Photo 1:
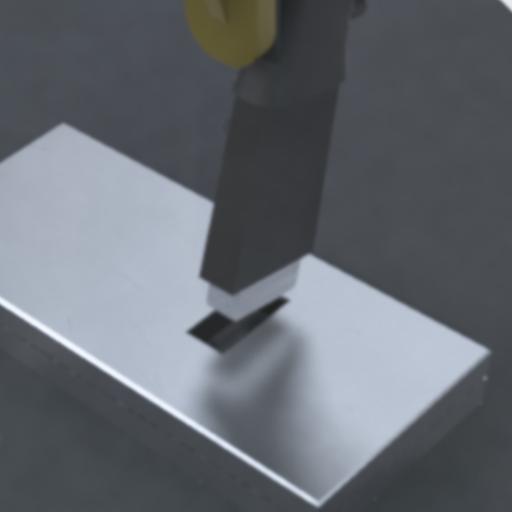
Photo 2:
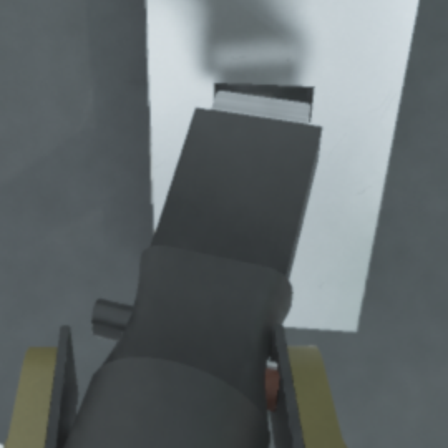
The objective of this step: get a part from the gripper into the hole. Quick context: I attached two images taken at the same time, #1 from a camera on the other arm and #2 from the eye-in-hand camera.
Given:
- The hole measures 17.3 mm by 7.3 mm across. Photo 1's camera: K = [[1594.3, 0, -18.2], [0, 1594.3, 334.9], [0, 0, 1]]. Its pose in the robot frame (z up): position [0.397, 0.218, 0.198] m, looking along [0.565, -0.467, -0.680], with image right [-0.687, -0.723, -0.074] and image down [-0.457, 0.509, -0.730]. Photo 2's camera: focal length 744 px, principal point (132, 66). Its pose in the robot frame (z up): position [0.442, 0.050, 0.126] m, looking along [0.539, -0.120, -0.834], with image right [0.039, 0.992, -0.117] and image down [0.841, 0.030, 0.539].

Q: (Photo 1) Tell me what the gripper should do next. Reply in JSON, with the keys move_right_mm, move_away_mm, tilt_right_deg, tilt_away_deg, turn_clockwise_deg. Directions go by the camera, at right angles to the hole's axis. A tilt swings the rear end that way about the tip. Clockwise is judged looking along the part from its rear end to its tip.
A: {"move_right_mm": -1.9, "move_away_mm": 1.1, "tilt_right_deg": -6, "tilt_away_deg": -9, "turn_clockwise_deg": 0}

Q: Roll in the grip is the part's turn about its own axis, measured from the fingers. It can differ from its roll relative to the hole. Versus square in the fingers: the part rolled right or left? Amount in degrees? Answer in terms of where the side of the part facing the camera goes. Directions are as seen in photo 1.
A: 0°
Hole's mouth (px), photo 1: (238, 316)
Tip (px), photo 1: (250, 297)
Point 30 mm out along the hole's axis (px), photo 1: (245, 176)
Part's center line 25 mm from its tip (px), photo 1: (274, 166)
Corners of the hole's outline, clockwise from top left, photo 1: (188, 332), (254, 281), (287, 300), (221, 352)
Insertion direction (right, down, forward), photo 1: [0.07, 0.73, 0.68]
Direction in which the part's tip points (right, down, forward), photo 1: [-0.05, 0.82, 0.57]
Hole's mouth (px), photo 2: (262, 103)
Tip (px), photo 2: (262, 110)
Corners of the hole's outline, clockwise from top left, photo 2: (215, 84), (312, 88), (308, 120), (215, 117)
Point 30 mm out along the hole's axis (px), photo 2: (268, 218)
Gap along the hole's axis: 5.5 mm
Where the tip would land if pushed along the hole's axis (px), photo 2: (261, 93)
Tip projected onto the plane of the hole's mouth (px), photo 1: (249, 321)
